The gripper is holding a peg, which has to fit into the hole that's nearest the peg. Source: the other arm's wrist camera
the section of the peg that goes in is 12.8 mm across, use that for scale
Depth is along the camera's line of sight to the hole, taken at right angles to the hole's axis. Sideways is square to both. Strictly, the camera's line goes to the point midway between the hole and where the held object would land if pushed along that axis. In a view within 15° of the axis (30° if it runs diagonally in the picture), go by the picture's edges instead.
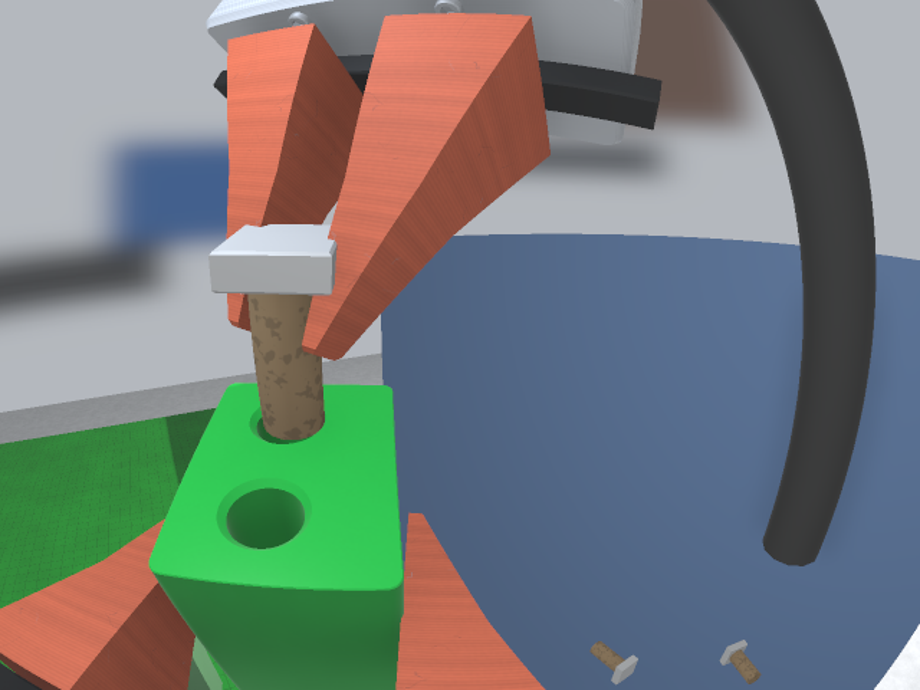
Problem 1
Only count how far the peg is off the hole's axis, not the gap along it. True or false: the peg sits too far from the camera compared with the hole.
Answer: False
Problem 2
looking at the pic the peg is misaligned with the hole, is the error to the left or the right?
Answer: to the right
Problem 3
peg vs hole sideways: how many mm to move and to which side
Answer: 1.4 mm, left
